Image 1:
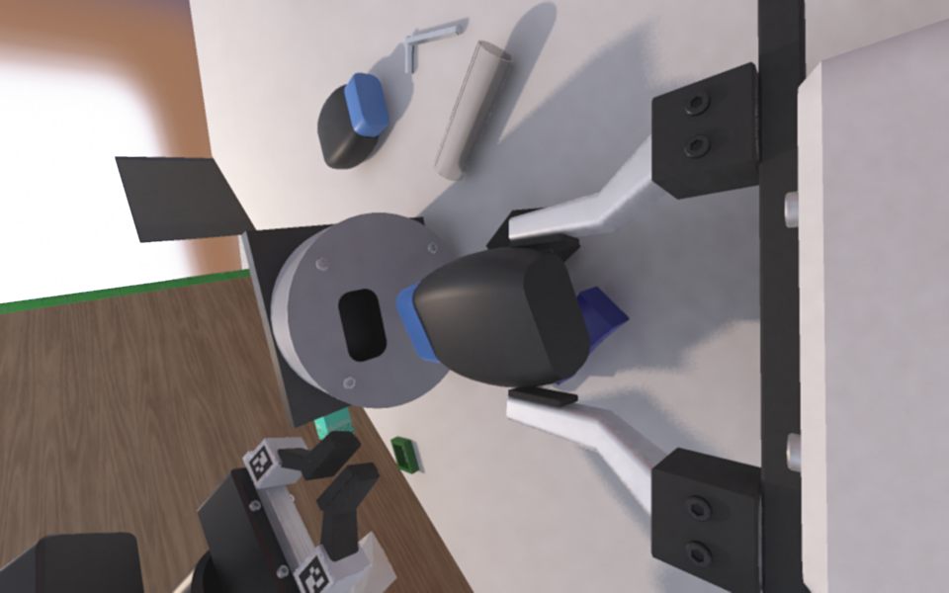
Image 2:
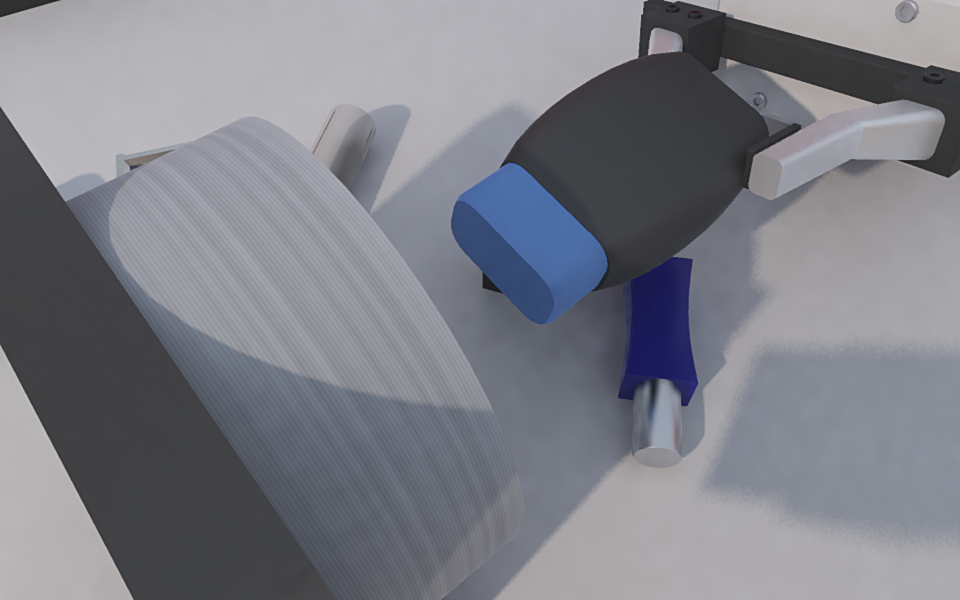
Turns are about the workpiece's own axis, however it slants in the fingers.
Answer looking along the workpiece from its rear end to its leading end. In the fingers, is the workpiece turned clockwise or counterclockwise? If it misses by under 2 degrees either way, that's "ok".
counterclockwise
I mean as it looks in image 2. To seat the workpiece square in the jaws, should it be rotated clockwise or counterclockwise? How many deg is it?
26.3 degrees counterclockwise
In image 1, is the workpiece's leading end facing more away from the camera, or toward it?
away
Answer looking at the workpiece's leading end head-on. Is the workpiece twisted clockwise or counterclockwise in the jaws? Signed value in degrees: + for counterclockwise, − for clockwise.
-26.3
